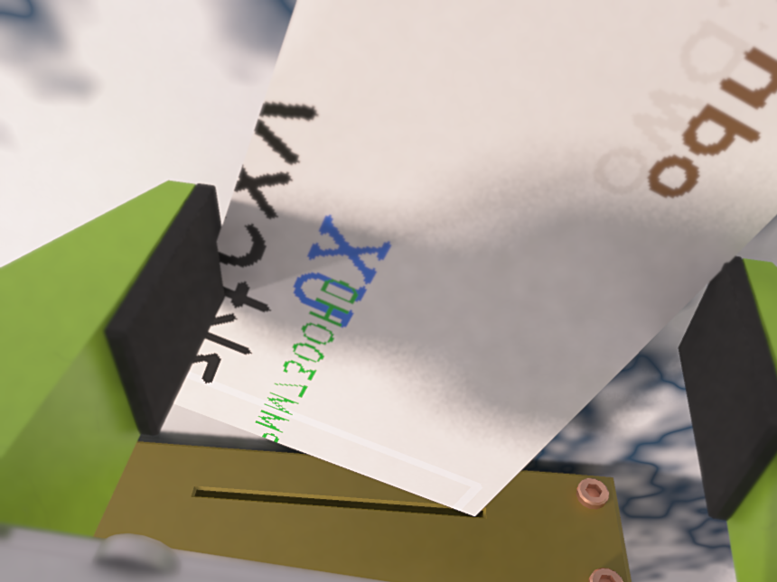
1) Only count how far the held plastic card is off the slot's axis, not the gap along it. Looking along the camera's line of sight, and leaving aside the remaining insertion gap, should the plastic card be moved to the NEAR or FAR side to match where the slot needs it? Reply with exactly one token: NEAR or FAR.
FAR
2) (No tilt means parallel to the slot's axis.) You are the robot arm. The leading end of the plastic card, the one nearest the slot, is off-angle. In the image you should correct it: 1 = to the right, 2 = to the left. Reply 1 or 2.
1
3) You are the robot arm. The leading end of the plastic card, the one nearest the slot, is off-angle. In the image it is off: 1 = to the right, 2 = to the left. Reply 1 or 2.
2
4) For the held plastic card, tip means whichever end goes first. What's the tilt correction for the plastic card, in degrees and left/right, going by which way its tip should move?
21° right
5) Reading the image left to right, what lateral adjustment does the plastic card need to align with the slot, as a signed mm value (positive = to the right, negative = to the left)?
+2.0 mm
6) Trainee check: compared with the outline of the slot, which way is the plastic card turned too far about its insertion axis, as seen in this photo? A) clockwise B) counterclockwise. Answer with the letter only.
A
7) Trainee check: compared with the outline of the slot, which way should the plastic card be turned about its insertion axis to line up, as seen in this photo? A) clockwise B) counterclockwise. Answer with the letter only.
B
